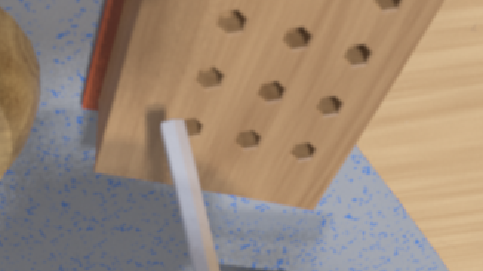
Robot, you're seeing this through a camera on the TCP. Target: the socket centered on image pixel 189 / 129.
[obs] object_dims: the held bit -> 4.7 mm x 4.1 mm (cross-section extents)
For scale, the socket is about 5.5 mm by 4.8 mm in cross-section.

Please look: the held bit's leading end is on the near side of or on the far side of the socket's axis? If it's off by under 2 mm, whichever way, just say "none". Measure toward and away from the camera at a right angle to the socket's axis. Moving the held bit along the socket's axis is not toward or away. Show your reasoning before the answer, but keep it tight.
Tip at [171, 122], socket at [189, 129]
Gap along the axis ≈ 11.3 mm
Pushed straight in, it lands at [169, 84]
Its miss has a component of 45.9 px to the near side
Scale that way ≈ 3.78 px/mm
Offset = 45.9 / 3.78 = 12.1 mm
=> near side
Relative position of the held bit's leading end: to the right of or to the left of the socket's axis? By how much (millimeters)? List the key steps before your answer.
Tip at [171, 122], socket at [189, 129]
Gap along the axis ≈ 11.3 mm
Pushed straight in, it lands at [169, 84]
Its miss has a component of 17.6 px left
Scale that way ≈ 5.06 px/mm
Offset = 17.6 / 5.06 = 3.5 mm
=> 3.5 mm left
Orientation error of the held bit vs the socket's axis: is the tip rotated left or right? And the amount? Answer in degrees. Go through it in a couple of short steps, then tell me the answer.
Tip at [171, 122]
20 mm back along its center line: [196, 228]
If it were straight, that would be at [174, 206]
The difference has a component of 21.2 px right
At about 5.96 px/mm, that's 21.2 / 5.96 = 3.6 mm
Its tail end leans asin(3.6 / 20) = 10° that way, so its tip points left
=> 10° left
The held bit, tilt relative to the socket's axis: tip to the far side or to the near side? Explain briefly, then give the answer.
If it were straight, the held bit would be seen about 42° from end-on
It's seen about 71° from end-on
Its tail end leans 71 - 42 = 29° to the far side, so its tip points to the near side
=> near side
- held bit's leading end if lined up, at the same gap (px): [192, 168]
